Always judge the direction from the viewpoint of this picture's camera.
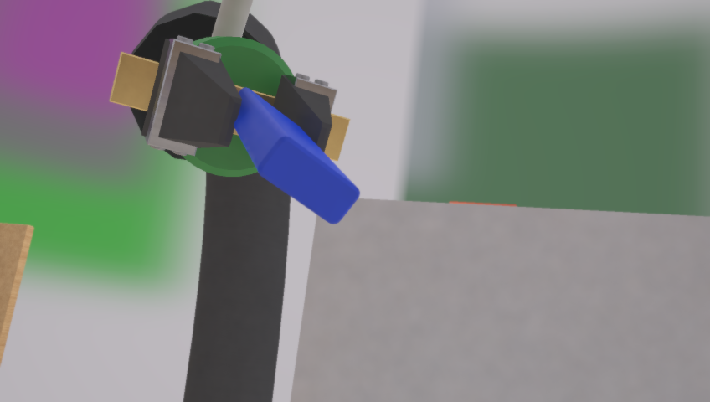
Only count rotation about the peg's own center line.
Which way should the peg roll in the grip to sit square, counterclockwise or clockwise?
counterclockwise
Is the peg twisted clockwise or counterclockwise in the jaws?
clockwise
